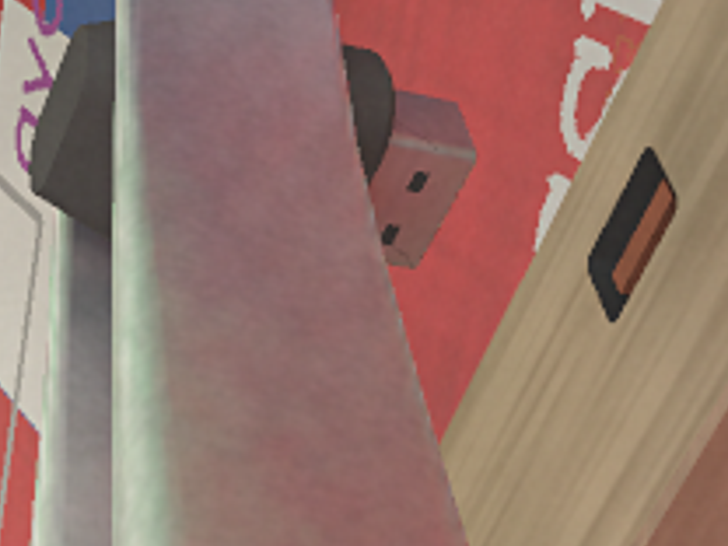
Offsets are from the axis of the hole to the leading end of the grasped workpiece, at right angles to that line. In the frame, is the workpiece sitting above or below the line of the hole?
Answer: Above

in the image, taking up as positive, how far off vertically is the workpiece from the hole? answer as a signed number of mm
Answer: +1.0 mm

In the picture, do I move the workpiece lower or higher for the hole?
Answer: Move it lower in the picture.

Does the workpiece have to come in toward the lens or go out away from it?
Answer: in

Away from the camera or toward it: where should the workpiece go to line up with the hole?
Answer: Toward it

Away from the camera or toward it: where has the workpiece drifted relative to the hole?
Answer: Away from it

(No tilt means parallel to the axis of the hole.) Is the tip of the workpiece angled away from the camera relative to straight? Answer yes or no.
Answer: yes
